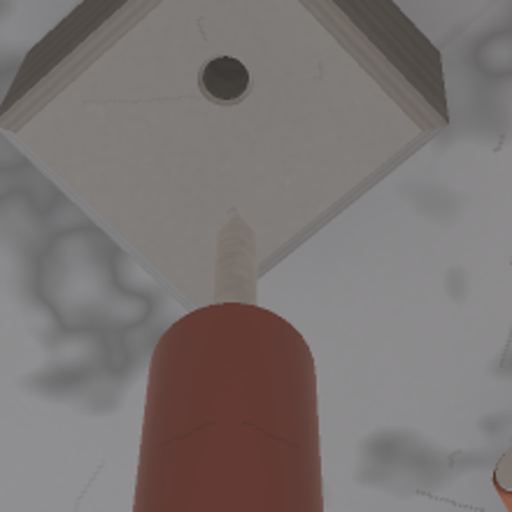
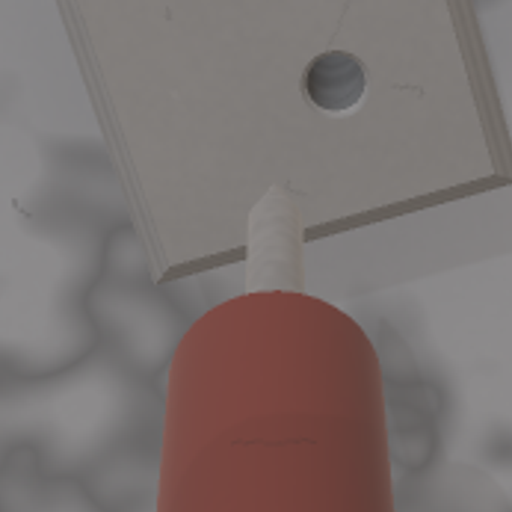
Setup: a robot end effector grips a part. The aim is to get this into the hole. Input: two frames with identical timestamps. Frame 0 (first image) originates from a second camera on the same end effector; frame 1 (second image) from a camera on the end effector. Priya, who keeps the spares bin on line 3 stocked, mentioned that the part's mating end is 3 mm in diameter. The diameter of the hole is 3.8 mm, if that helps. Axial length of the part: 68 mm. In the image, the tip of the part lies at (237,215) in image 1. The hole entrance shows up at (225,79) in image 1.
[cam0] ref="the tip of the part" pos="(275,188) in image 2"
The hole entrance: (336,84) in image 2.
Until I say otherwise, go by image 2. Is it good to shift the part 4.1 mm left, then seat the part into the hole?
No. That move goes the wrong way. Swing the part's back end 3° closer to the camera, pivoting on its leading end. Move the part 4.1 mm right. Then guide it straight in.
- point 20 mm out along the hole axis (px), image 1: (206,180)
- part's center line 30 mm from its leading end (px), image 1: (230,433)
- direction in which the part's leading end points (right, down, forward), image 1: [0.00, -0.42, 0.91]
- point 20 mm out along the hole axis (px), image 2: (349,195)
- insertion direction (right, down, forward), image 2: [-0.01, -0.37, 0.93]
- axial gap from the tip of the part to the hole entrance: 18.2 mm
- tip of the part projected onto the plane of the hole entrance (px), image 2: (271,88)
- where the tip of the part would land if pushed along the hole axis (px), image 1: (250,121)
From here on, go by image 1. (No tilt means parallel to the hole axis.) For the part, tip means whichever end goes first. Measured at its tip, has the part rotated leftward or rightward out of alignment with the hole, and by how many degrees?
Leftward, 3°
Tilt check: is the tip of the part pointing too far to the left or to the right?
left
